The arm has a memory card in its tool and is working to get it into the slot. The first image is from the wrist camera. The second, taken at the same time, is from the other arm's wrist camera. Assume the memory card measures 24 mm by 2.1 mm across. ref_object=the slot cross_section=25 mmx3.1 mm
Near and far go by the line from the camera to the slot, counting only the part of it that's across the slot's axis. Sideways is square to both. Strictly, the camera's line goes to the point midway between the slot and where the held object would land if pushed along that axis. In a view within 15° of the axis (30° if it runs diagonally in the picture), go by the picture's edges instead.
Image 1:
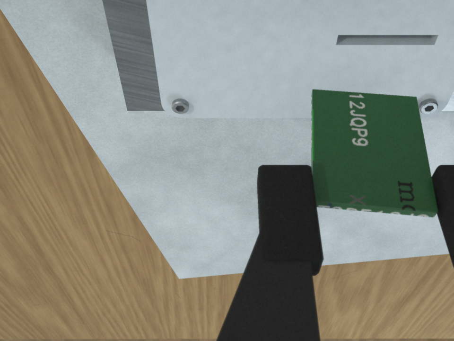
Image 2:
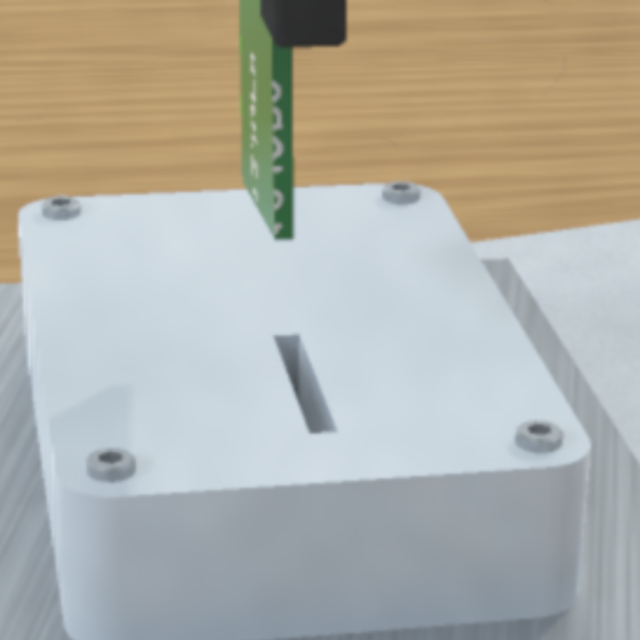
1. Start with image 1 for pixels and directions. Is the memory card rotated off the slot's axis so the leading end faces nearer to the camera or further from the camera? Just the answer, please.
further

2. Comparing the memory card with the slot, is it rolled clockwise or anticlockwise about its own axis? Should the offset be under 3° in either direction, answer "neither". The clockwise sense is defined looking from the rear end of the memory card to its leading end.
neither

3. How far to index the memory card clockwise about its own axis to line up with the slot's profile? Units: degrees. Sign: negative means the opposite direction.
0

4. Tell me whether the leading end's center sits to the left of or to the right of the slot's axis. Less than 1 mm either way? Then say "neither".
left

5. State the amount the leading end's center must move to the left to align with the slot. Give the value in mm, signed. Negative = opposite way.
-9

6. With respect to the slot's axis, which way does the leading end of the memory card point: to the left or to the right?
right
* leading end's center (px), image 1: [363, 95]
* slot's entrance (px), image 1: [386, 40]
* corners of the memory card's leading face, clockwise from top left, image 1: [312, 88], [416, 96], [413, 102], [311, 95]
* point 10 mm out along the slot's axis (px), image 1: [395, 66]
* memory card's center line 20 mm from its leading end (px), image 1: [369, 161]
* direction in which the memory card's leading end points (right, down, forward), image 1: [0.11, -0.79, 0.60]
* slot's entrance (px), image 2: [304, 381]
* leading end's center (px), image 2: [267, 210]
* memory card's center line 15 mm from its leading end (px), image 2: [265, 72]
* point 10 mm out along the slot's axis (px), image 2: [305, 297]
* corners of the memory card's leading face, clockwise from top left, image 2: [242, 183], [260, 182], [294, 240], [274, 241]
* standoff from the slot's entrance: 17 mm
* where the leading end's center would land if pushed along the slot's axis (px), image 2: [266, 352]
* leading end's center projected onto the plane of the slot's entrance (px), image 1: [351, 49]
